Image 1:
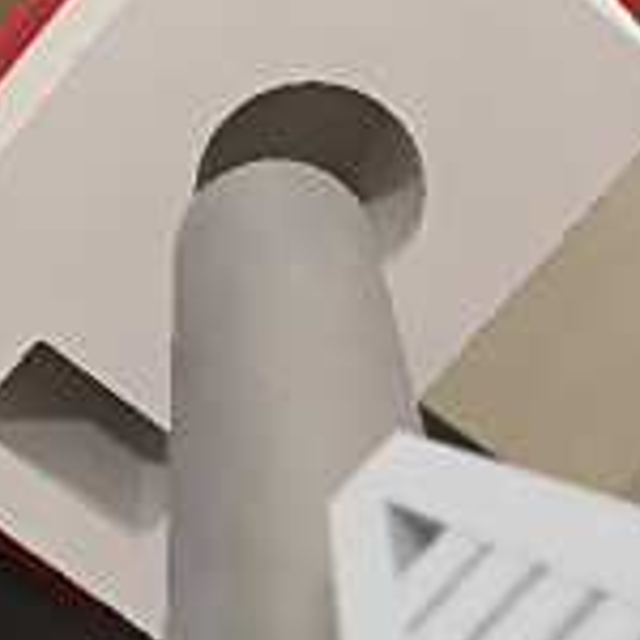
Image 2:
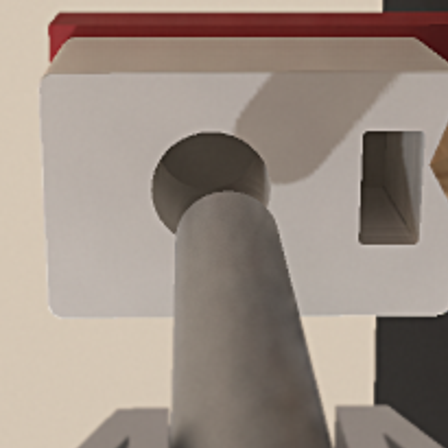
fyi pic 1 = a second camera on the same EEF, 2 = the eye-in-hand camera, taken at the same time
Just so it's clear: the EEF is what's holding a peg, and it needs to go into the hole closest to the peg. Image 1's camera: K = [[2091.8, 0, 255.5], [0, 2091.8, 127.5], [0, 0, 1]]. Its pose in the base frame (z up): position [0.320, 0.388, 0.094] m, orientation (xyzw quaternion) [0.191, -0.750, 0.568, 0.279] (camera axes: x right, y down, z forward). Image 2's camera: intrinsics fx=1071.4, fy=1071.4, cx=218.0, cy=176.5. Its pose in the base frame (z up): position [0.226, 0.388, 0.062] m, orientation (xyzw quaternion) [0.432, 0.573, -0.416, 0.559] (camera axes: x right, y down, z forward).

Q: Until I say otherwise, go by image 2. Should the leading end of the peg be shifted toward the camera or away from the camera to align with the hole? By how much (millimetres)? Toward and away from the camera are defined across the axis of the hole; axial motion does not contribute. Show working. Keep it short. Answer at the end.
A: Image 2: leading end at [226, 236], hole at [211, 189]
Image 1: leading end at [274, 247], hole at [310, 193]
Let g be the gap along the axis, d the offset away from image 2's camera, and s the offset to the right in image 2
s ≈ 1.8 mm
In image 2 it looks 7.2 mm out along the axis: 0.29 g + 0.96 d - 0.02 s = 7.2
In image 1 it looks 3.7 mm out along the axis: 0.32 g - 0.66 d + 0.68 s = 3.7
Solving: g = 14.3 mm, d = 3.2 mm
Answer: 3.2 mm toward
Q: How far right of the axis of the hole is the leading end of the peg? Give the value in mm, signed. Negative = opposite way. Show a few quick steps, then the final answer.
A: Leading end at [226, 236], hole at [211, 189]
Gap along the axis ≈ 14.4 mm
Pushed straight in, it lands at [223, 207]
Its miss has a component of 10.8 px right
Scale that way ≈ 6.1 px/mm
Offset = 10.8 / 6.1 = 1.8 mm
Answer: +1.8
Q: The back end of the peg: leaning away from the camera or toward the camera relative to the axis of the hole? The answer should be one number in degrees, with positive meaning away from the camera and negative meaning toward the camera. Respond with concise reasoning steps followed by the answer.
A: If it were straight, the peg would be seen about 20° from end-on
It's seen about 20° from end-on
Its back end leans 20 - 20 = 0°
Answer: 0
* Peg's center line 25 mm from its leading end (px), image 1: [288, 375]
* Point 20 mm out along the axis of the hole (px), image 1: [324, 276]
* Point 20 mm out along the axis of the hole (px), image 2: [214, 230]
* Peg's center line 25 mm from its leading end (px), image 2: [234, 301]
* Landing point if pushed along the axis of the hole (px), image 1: [267, 190]
